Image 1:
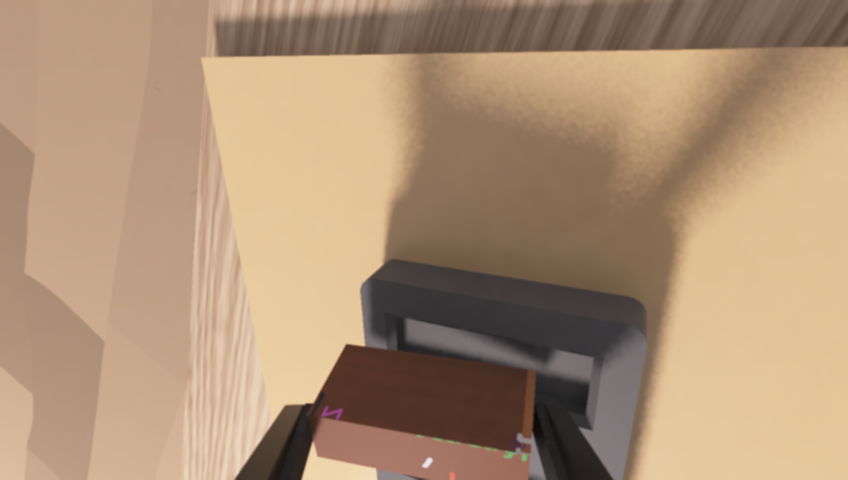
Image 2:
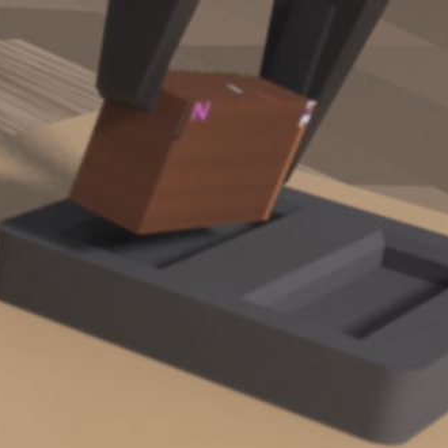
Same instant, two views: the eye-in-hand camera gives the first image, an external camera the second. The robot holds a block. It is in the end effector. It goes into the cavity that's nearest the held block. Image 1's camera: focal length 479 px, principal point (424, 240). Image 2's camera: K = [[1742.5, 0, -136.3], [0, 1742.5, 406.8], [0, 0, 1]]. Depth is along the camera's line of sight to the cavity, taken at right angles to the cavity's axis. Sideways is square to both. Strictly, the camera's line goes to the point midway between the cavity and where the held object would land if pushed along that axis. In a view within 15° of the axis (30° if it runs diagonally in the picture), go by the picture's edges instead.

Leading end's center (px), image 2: (172, 209)

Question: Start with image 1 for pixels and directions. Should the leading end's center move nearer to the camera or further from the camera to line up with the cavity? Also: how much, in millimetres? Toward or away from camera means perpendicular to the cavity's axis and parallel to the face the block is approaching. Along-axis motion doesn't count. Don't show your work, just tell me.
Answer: Nearer, 5.8 mm
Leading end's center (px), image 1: (437, 377)
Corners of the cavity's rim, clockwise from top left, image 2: (71, 234), (213, 181), (292, 205), (156, 263)
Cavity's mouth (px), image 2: (186, 219)
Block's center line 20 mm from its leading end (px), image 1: (416, 447)
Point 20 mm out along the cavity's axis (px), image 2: (207, 107)

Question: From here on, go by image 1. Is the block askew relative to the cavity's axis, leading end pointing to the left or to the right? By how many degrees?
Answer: Left, 11°

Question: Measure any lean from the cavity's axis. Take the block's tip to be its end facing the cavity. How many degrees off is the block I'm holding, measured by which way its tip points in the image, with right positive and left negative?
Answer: -11°
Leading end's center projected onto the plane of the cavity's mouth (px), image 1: (444, 366)
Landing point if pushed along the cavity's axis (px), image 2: (167, 234)

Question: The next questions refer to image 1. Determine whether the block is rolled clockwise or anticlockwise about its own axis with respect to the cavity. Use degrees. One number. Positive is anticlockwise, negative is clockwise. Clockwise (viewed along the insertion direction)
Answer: -1

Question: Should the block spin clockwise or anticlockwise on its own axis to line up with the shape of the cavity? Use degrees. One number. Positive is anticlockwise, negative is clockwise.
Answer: 1
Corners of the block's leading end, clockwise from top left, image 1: (346, 343), (536, 370), (532, 412), (353, 383)
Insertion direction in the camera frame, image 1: [0.39, -0.37, 0.84]
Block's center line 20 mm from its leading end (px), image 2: (216, 97)
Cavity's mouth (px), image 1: (483, 368)
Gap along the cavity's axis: 4.5 mm
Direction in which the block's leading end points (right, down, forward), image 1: [0.24, -0.50, 0.83]

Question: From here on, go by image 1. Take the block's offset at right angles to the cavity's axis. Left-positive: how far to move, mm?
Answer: -8.6 mm

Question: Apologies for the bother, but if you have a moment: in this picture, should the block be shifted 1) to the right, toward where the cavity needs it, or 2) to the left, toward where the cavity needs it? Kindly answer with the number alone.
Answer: 1

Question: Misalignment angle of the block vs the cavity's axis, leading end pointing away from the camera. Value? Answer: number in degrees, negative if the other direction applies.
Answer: -4

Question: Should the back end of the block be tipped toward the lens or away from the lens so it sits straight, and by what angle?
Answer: Toward the lens, 4°

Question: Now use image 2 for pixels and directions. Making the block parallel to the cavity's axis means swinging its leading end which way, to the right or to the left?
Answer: Right

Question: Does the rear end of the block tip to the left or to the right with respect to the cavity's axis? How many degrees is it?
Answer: Right, 11°
